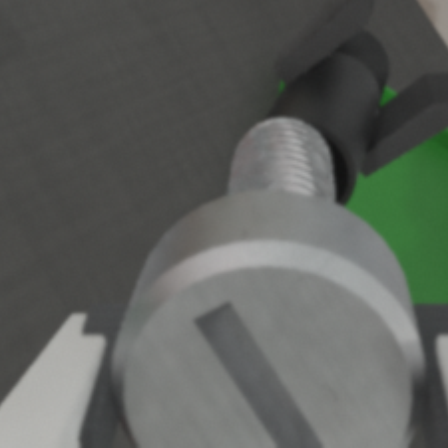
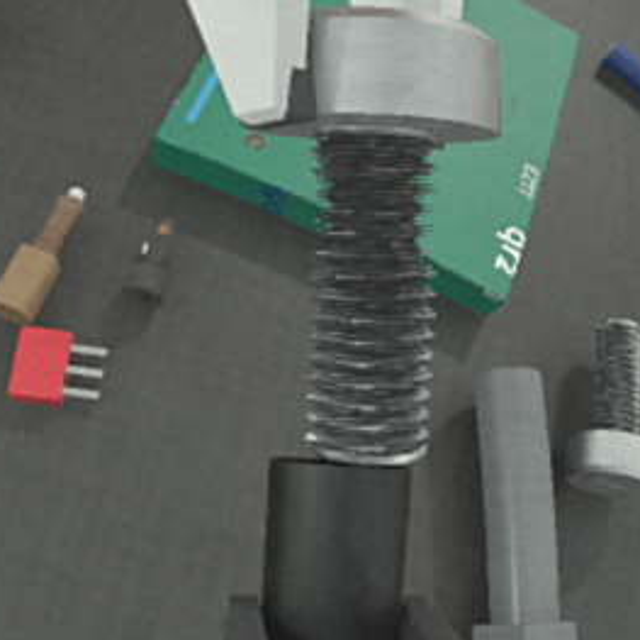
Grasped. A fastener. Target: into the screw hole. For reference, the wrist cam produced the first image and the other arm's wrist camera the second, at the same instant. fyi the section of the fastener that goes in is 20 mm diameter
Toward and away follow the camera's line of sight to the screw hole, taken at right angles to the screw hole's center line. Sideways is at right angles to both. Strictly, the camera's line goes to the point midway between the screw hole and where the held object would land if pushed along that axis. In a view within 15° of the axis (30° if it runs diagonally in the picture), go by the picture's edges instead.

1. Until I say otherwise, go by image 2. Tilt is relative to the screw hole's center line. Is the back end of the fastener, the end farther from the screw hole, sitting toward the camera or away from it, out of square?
Toward the camera

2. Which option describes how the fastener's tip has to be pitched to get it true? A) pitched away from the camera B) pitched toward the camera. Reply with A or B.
B

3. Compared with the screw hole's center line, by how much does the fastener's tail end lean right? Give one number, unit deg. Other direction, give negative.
-1
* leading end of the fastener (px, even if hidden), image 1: (282, 162)
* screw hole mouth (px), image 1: (299, 171)
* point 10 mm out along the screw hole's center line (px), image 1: (287, 198)
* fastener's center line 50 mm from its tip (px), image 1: (272, 316)
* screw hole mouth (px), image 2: (340, 462)
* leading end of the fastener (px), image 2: (366, 449)
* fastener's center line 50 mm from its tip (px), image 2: (372, 132)
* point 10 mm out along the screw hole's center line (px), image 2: (343, 400)
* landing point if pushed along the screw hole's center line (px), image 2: (365, 464)
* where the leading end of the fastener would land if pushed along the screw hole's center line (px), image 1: (285, 156)

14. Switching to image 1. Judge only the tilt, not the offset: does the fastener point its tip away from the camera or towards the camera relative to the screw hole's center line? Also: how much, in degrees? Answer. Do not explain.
away, 10 degrees

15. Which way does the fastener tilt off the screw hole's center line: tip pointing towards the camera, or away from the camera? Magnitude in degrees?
away, 10 degrees
